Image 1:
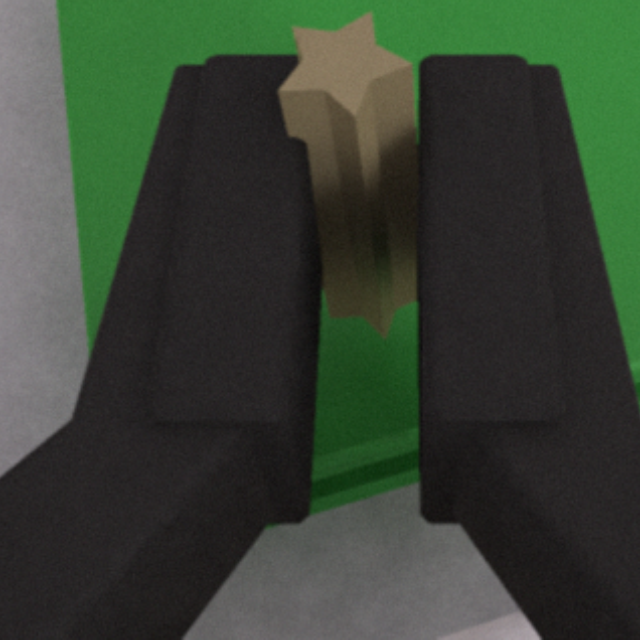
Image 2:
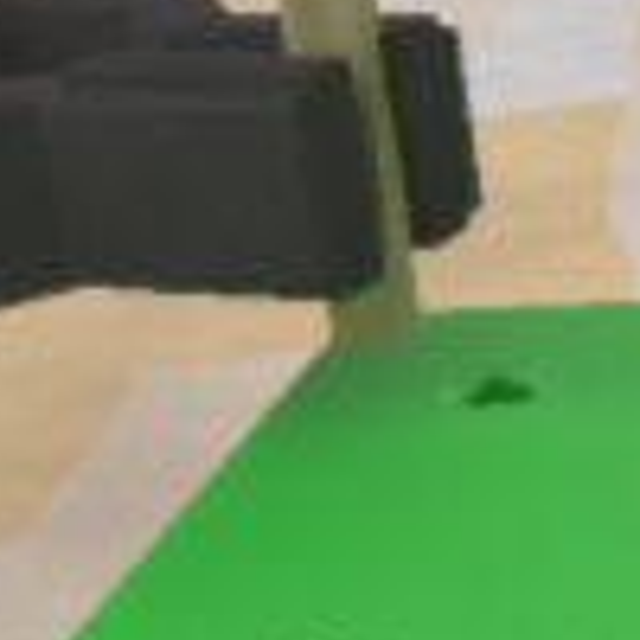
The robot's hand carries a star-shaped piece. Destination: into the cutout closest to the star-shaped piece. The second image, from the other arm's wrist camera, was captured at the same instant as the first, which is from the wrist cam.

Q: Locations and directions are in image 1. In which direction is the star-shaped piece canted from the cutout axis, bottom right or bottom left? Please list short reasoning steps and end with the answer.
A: Bottom at [375, 292]
30 mm back along its center line: [343, 70]
If it were straight, that would be at [365, 65]
The difference has a component of 22.6 px left
At about 16.37 px/mm, that's 22.6 / 16.37 = 1.4 mm
Its rear end leans asin(1.4 / 30) = 3° that way, so its bottom points right
Final answer: Right
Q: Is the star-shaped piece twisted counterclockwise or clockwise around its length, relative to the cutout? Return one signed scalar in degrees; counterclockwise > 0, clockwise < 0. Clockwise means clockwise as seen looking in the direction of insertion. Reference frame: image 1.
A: -4
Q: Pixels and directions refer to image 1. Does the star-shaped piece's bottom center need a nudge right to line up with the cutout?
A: No
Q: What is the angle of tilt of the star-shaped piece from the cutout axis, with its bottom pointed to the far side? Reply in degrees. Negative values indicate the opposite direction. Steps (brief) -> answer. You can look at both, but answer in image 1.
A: If it were straight, the star-shaped piece would be seen about 27° from end-on
It's seen about 26° from end-on
Its rear end leans 27 - 26 = 1° to the near side, so its bottom points to the far side
Final answer: 1
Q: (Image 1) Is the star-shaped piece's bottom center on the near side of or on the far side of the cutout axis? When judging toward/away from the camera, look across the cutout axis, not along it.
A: Near side
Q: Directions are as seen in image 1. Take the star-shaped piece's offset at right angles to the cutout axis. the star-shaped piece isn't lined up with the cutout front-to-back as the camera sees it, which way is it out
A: forward, toward the camera
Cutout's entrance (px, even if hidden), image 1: [352, 218]
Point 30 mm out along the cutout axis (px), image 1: [337, 0]
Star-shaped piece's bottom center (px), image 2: [377, 339]
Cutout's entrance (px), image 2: [496, 390]
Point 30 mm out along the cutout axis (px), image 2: [447, 47]
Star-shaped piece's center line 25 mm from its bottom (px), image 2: [333, 51]
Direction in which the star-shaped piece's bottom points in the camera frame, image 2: [0.08, 0.90, 0.42]
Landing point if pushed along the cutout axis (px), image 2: [386, 393]
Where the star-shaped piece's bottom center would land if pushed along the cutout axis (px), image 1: [376, 318]
